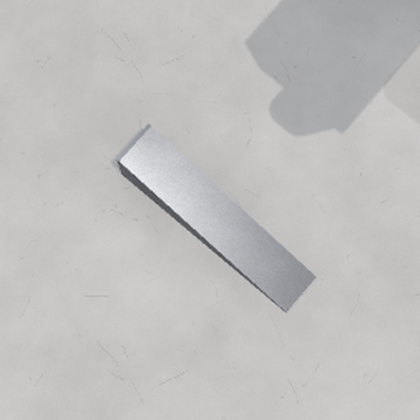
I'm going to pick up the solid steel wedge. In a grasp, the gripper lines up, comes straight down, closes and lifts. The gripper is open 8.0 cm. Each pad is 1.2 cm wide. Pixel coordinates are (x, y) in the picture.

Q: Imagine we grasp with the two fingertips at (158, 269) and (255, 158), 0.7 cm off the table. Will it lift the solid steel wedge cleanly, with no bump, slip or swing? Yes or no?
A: Yes
